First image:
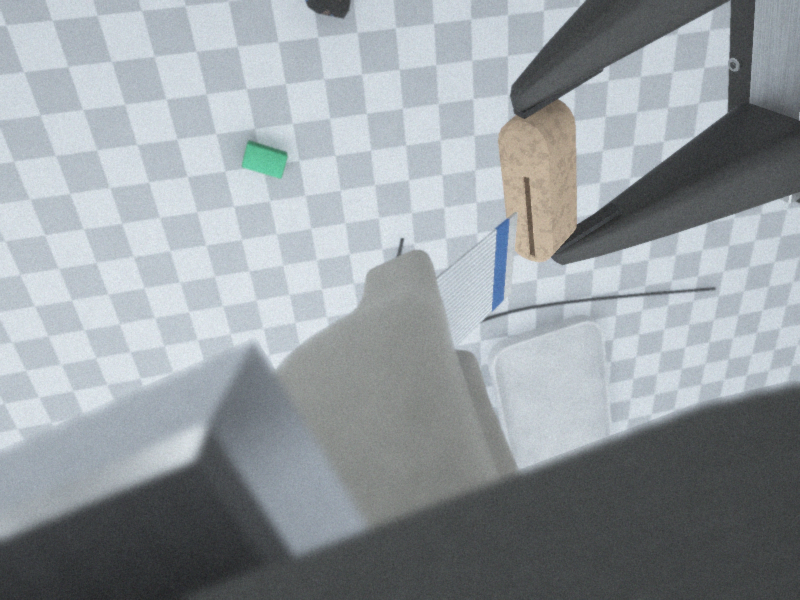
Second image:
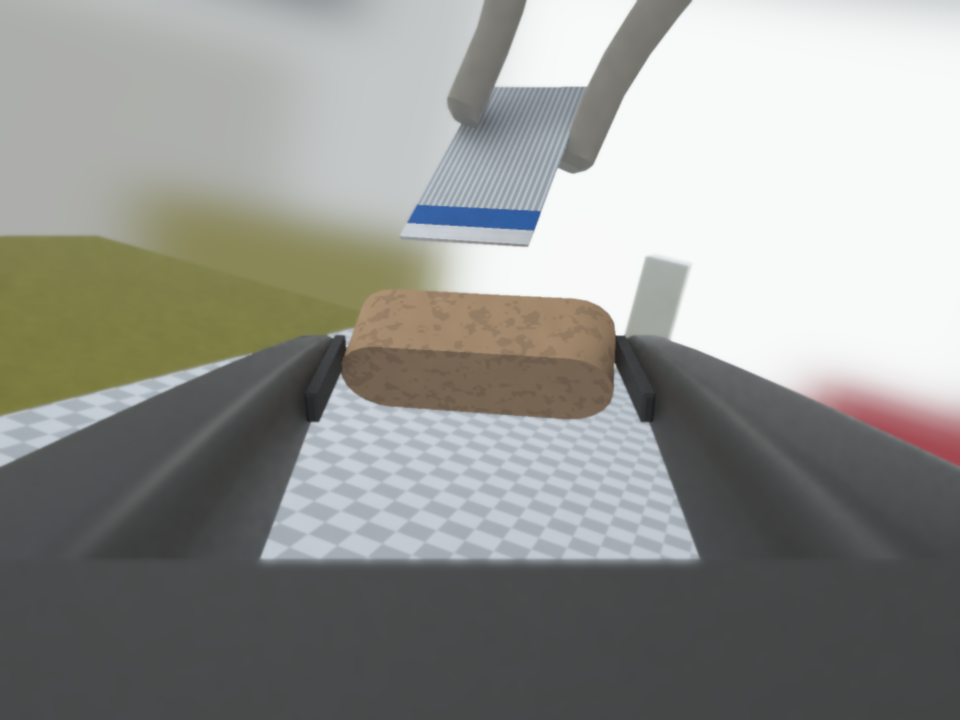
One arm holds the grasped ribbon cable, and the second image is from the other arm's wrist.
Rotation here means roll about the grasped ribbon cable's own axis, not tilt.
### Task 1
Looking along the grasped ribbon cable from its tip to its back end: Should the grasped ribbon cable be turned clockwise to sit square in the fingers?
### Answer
Yes

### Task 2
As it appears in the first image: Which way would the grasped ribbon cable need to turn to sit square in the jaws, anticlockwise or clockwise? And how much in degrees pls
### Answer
28° anticlockwise

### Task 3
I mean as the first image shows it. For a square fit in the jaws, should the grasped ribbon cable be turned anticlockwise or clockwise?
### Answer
Anticlockwise
